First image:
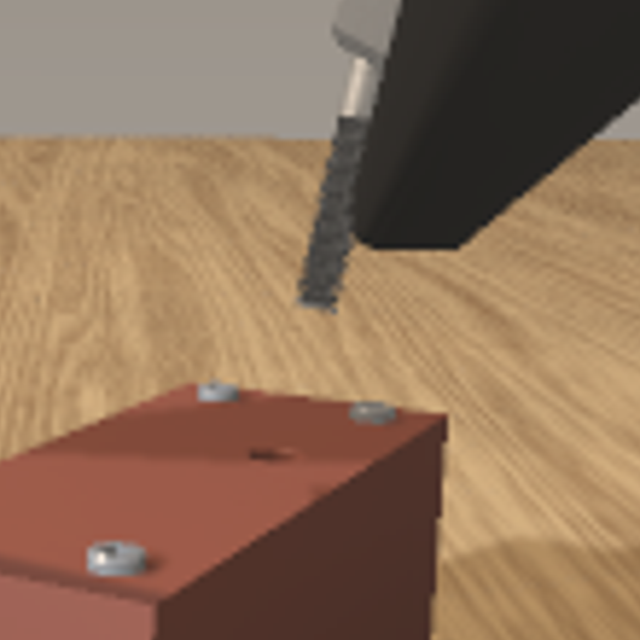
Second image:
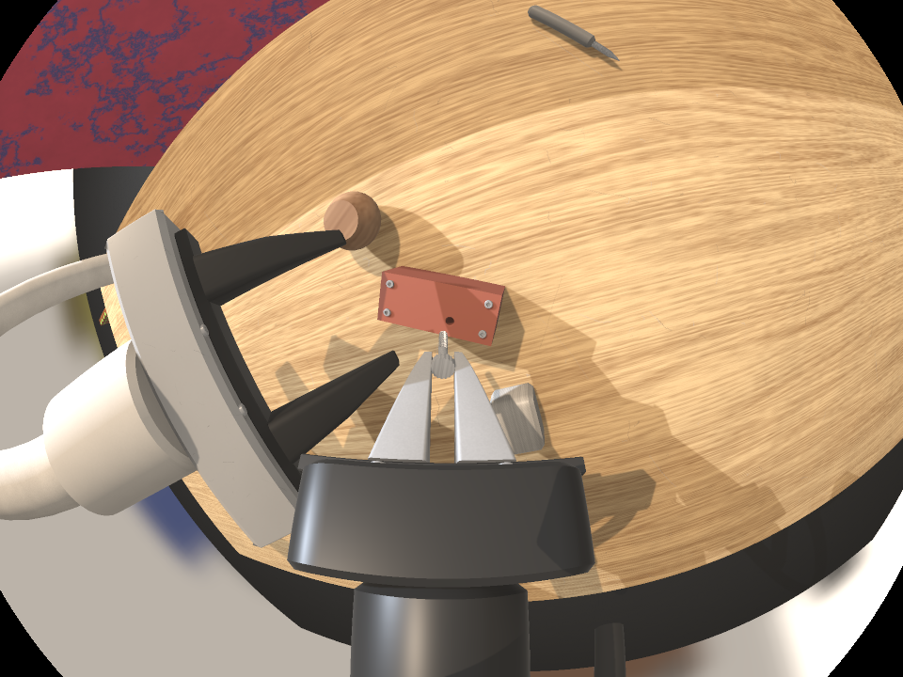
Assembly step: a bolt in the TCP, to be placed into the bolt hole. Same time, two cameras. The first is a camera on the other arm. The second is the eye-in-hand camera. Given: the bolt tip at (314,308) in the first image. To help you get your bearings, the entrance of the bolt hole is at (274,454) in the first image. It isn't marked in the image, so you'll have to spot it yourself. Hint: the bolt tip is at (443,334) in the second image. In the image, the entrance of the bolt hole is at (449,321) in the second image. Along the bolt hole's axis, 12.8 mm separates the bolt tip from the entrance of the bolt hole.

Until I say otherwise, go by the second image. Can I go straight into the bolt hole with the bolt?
No. Swing the bolt's tail end 13° left and 8° up in the image, pivoting on its tip. Shift the bolt 3 mm up in the image. Then slide it straight in.

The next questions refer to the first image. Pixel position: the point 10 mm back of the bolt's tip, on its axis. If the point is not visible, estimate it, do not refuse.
(343,189)

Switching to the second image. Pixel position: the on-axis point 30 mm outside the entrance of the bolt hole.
(433,340)

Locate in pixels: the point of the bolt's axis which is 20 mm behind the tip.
(443,355)

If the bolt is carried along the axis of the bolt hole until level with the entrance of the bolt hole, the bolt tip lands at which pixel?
(449,326)

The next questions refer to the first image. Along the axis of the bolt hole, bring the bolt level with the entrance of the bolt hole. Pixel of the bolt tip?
(306,458)
